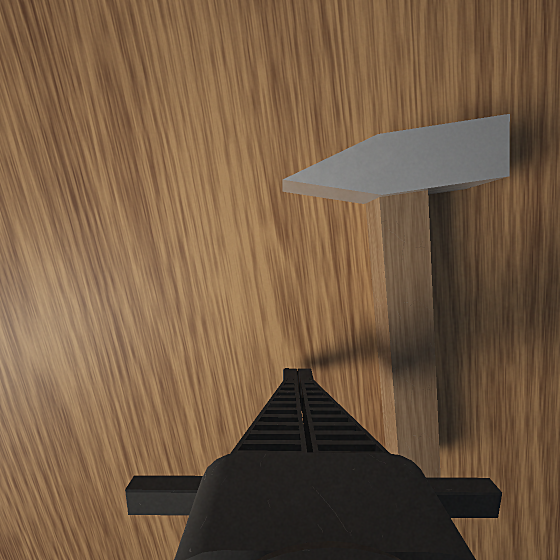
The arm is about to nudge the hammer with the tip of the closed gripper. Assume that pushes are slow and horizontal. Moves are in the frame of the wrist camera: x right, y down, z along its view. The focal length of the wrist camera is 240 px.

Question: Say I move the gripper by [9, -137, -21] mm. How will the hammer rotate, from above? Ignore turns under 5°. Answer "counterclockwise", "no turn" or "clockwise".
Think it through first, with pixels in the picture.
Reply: The push goes from [297, 373] to [315, 154].
In the picture, it goes mostly up.
The center of mass is at [402, 188]. Projected to the push's height, it's at [397, 190].
The push's line passes left of the center of mass.
Pushing up, left of the center of mass, turns it clockwise.
Answer: clockwise
